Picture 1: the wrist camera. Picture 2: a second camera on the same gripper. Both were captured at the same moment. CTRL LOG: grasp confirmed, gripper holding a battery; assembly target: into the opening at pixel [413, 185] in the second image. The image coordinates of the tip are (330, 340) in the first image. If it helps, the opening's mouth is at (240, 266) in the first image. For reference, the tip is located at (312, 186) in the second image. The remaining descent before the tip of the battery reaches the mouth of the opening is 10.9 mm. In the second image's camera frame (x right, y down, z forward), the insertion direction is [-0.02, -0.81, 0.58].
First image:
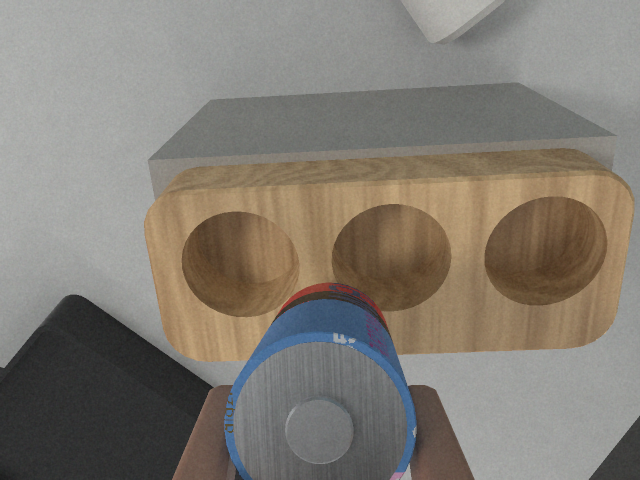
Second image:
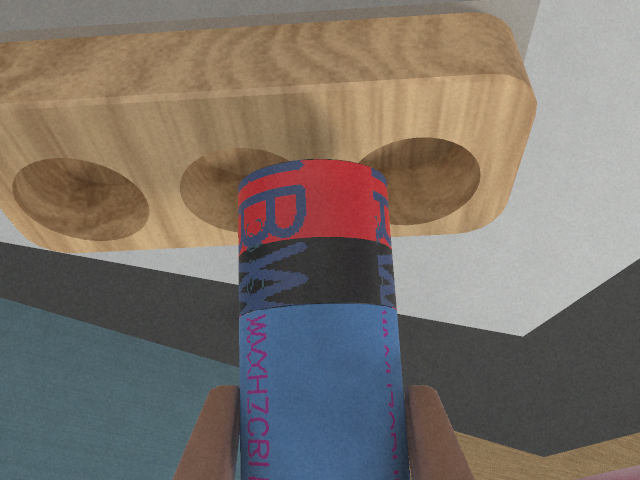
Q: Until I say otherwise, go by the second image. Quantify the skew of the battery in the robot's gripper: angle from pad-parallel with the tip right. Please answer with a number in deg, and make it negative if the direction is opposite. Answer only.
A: -3

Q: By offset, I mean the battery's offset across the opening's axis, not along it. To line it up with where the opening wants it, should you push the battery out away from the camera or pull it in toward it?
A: Push out

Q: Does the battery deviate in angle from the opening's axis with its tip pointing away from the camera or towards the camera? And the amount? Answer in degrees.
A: towards, 21°

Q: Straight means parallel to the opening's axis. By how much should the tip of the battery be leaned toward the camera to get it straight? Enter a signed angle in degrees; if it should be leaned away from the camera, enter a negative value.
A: -21°
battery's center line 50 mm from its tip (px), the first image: (319, 427)
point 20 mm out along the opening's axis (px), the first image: (225, 311)
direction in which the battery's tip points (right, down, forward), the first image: [0.05, -0.06, 1.00]
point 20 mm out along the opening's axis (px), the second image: (425, 267)
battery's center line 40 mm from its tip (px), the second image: (323, 425)
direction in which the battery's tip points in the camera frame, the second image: [-0.05, -0.96, 0.26]
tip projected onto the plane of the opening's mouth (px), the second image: (311, 142)
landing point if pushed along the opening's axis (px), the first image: (330, 314)
